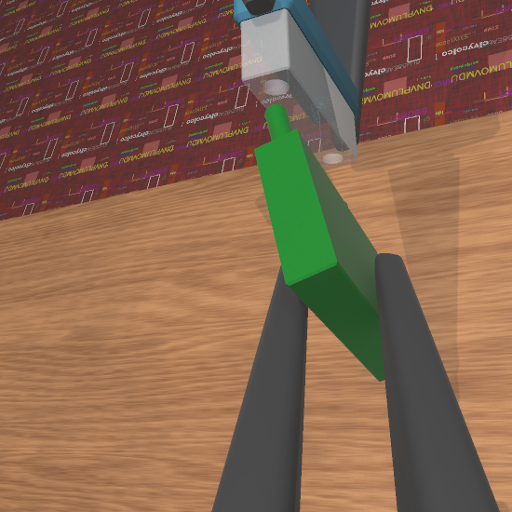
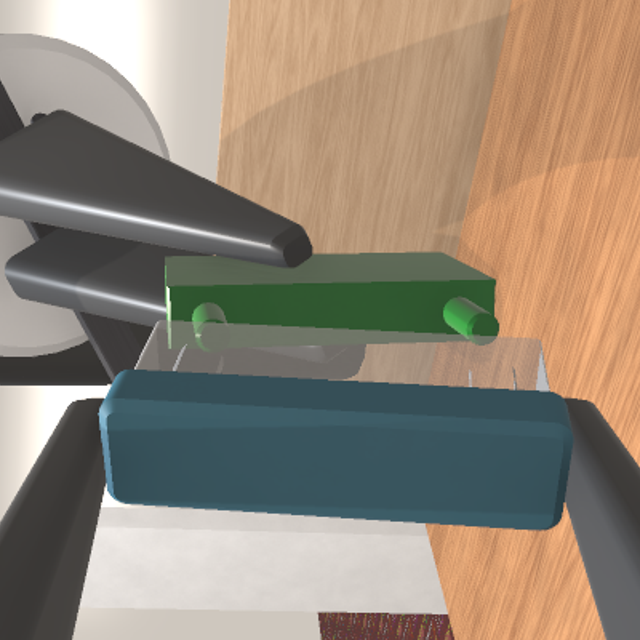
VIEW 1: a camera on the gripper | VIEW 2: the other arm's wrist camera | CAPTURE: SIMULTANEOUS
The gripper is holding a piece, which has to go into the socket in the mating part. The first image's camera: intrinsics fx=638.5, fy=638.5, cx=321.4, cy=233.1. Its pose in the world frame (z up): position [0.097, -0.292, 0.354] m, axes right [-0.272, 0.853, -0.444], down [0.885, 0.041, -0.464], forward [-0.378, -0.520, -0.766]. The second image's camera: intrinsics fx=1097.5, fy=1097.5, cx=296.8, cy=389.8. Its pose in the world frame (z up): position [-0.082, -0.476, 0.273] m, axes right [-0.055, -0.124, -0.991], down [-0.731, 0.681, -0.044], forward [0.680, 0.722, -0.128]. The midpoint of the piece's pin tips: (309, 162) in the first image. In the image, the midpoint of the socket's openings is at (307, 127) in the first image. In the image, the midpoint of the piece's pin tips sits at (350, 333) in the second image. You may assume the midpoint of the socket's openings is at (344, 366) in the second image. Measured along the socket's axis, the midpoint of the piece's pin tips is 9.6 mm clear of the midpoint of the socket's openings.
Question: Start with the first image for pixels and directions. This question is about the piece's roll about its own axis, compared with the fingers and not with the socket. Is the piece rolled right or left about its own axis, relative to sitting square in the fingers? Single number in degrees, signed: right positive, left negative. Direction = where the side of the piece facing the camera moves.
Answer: -23

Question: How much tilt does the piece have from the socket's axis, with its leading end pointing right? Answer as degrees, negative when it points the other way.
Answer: -10

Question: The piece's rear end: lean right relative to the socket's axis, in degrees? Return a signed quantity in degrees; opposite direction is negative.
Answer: 10

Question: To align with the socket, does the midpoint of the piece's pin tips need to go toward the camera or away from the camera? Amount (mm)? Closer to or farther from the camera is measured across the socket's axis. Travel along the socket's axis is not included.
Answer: Toward, 0.1 mm

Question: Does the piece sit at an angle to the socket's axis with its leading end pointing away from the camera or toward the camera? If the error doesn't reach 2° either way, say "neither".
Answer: Away

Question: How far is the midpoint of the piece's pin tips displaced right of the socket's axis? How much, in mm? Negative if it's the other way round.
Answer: 0.1
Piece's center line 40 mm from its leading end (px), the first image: (352, 301)
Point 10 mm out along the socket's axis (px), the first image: (309, 163)
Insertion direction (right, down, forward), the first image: [-0.06, -0.94, 0.35]
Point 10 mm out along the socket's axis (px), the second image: (350, 331)
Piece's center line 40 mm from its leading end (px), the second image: (310, 286)
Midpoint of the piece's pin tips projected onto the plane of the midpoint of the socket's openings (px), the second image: (345, 367)
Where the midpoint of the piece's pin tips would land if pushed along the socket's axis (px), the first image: (307, 127)
